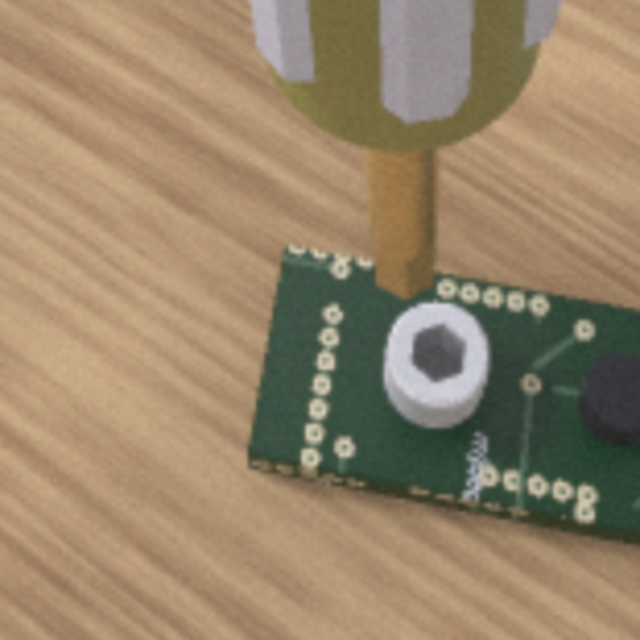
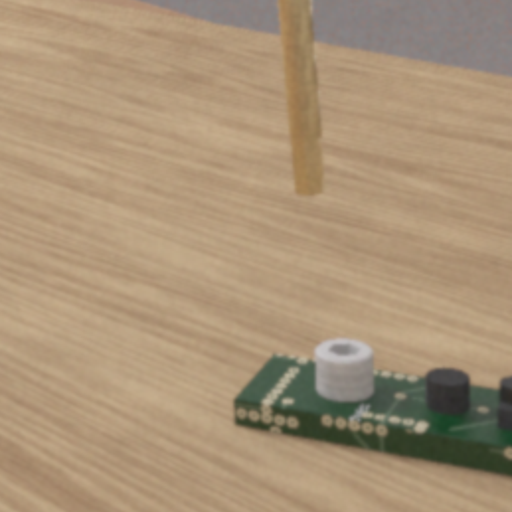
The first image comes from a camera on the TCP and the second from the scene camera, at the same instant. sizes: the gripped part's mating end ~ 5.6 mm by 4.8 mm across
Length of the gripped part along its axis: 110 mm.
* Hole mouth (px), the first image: [438, 352]
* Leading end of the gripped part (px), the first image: [404, 268]
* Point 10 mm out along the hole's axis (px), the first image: [445, 319]
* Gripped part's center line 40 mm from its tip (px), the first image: [400, 63]
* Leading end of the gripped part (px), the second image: [310, 191]
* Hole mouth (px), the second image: [344, 349]
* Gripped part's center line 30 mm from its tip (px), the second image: [296, 24]
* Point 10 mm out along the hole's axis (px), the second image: [343, 297]
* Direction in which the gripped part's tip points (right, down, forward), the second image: [0.13, 0.97, 0.19]
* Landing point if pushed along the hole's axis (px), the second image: [314, 352]
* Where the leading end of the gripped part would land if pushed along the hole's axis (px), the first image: [389, 374]

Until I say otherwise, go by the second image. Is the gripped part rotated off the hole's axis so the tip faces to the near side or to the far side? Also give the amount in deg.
Near side, 1°

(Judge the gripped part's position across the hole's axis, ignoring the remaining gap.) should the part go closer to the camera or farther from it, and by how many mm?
farther from the camera, 1.4 mm

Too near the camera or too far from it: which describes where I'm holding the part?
Too near the camera.

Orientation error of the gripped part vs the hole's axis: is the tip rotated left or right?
Right

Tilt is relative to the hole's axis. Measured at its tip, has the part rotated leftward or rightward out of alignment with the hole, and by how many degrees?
Rightward, 3°

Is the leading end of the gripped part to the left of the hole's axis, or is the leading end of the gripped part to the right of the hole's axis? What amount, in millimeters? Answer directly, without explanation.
Left, 5.1 mm

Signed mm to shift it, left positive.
-5.1 mm
